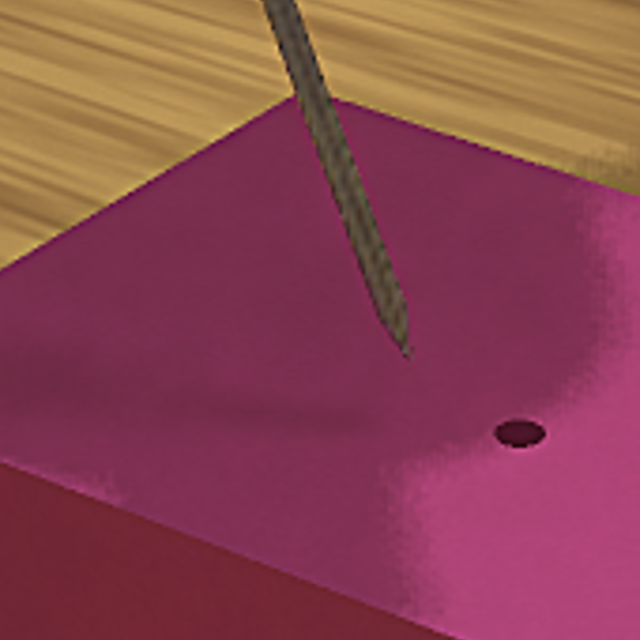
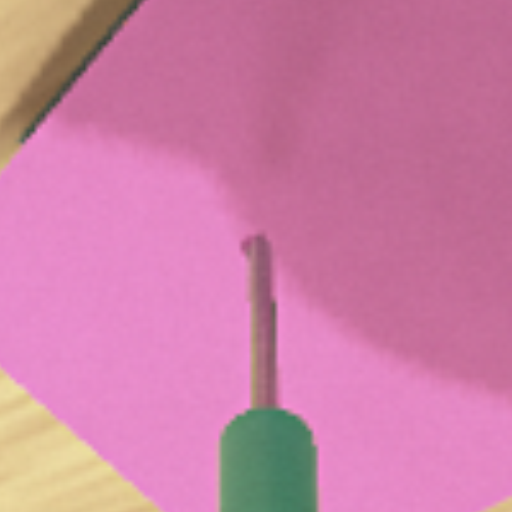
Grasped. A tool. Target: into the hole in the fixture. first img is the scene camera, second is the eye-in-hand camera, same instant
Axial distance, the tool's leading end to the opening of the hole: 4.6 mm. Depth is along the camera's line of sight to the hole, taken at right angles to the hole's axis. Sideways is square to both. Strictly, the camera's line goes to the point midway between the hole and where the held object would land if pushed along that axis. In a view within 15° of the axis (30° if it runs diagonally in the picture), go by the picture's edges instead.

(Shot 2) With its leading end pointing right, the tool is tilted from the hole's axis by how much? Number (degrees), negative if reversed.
-17

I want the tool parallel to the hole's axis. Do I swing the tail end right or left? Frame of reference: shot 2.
left

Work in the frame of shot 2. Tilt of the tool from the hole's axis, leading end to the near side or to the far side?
far side

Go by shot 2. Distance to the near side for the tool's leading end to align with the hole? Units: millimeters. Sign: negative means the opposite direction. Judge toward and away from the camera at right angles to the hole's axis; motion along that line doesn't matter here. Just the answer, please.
-8
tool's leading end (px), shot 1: [410, 360]
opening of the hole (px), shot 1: [519, 433]
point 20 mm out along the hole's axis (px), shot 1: [510, 190]
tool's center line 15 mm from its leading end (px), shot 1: [337, 161]
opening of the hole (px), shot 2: [257, 252]
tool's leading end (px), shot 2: [260, 234]
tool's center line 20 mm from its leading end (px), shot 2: [263, 340]
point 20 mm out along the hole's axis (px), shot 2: [157, 389]
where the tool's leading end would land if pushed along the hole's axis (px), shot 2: [283, 202]
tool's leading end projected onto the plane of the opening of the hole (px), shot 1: [413, 412]
